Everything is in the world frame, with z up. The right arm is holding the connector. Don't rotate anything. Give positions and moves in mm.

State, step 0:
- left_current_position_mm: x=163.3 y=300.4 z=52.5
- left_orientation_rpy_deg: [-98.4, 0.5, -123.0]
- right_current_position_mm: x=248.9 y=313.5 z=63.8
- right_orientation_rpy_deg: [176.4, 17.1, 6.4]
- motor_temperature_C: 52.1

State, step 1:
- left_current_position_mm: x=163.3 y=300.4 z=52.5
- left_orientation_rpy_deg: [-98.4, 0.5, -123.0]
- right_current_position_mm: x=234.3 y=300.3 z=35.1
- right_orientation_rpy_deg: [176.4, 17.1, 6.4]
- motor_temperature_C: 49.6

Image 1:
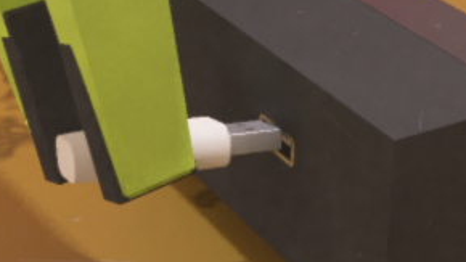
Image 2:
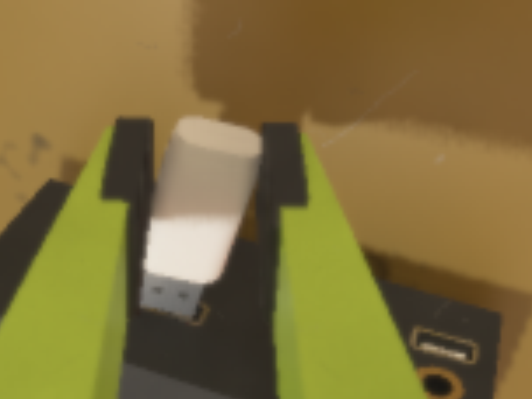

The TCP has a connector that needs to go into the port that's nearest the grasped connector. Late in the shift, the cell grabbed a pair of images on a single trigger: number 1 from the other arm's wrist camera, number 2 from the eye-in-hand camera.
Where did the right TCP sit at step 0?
x=248.9 y=313.5 z=63.8
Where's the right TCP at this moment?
x=234.3 y=300.3 z=35.1
